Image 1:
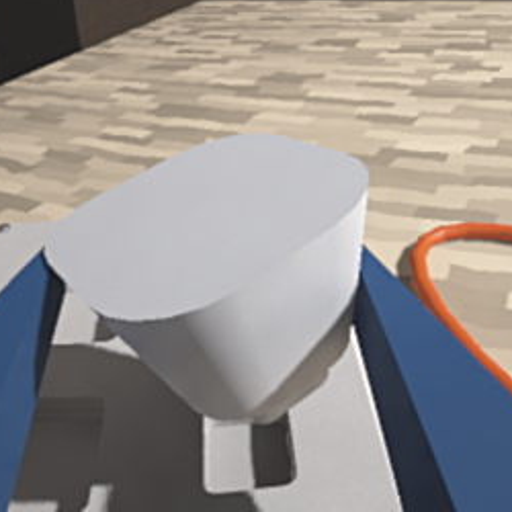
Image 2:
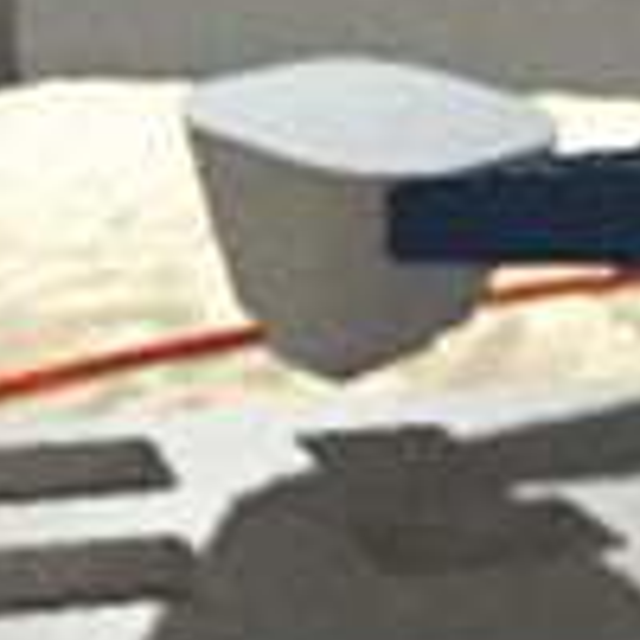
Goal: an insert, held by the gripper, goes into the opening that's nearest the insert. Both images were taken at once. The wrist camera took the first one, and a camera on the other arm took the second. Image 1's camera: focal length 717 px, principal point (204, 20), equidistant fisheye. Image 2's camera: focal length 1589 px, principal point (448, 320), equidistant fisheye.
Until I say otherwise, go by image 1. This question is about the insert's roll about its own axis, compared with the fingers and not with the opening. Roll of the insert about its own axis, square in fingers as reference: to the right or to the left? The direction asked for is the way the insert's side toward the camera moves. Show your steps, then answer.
Across its bottom, its midline runs from (229, 398) to (294, 354)
Square in the fingers, that would run from (223, 386) to (302, 365)
So it's rolled about 31° to the right
Answer: right
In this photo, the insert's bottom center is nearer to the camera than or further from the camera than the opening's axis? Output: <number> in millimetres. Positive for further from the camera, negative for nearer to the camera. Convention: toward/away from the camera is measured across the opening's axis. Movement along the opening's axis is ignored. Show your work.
Image 1: bottom at (262, 376), opening at (245, 441)
Image 2: bottom at (352, 350), opening at (382, 443)
Let g be the gap along the axis, d the offset away from image 1's camera, and s the offset to the right in image 1
s ≈ 4.4 mm
In image 1 it looks 11.2 mm out along the axis: 0.69 g + 0.72 d - 0.02 s = 11.2
In image 2 it looks 13.3 mm out along the axis: 0.95 g - 0.1 d + 0.28 s = 13.3
Solving: g = 13.0 mm, d = 3.2 mm
Answer: +3.2
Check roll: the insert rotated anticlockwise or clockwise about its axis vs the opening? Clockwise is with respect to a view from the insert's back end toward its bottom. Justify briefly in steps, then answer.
Across its bottom, its midline runs from (229, 398) to (294, 354)
Matched to the opening, that would run from (223, 386) to (302, 365)
So it's rolled about 31° anticlockwise
Answer: anticlockwise
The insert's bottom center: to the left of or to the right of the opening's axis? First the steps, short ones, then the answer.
Bottom at (262, 376), opening at (245, 441)
Gap along the axis ≈ 13.0 mm
Pushed straight in, it lands at (268, 426)
Its miss has a component of 24.3 px to the right
Scale that way ≈ 5.5 px/mm
Offset = 24.3 / 5.5 = 4.4 mm
Answer: right
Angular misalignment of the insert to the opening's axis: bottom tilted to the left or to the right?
right
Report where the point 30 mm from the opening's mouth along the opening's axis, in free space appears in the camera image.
(227, 314)
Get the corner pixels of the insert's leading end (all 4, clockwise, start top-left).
(198, 372), (260, 332), (331, 378), (263, 427)
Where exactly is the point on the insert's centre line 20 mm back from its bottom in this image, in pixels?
(228, 290)
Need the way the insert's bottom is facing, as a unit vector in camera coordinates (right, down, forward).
[0.31, 0.93, 0.21]
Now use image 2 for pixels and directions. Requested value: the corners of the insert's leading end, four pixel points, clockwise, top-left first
(264, 353), (364, 315), (438, 346), (339, 388)
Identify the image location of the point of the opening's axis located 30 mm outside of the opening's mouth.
(386, 236)
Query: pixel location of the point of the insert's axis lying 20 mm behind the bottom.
(363, 219)
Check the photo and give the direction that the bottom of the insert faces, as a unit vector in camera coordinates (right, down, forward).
[-0.10, 0.91, 0.40]
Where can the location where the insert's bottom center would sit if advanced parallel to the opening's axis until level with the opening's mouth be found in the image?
(351, 436)
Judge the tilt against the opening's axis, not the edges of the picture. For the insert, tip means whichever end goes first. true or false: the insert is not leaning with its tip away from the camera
false
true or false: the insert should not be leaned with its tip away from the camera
true
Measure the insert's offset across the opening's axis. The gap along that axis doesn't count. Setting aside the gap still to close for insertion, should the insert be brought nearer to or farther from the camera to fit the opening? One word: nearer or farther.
nearer
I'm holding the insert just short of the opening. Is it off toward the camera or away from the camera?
It's off away from the camera.
